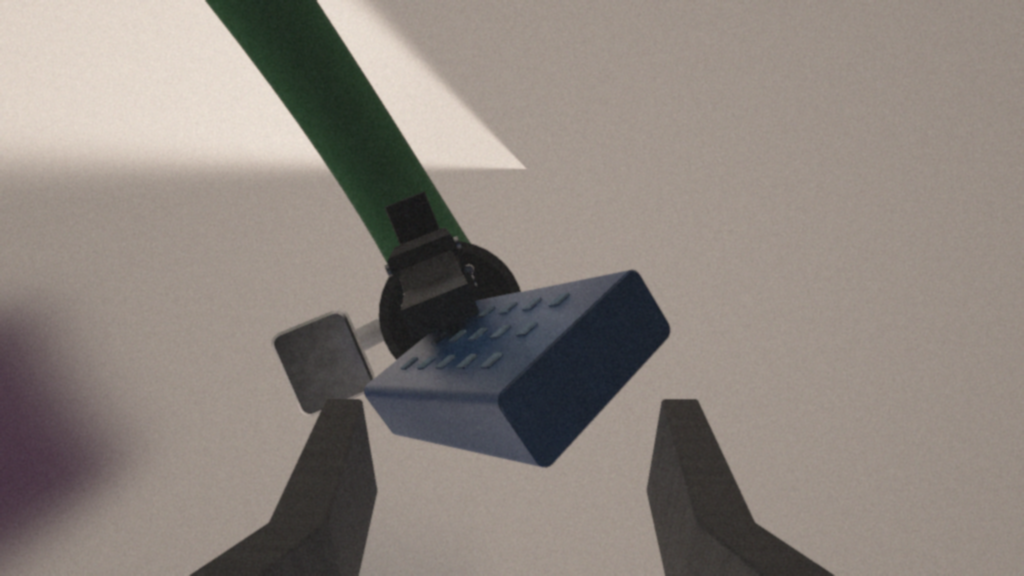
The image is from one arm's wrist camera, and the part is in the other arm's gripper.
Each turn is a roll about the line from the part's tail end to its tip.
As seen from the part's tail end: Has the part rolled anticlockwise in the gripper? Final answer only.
no

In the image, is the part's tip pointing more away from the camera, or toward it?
toward
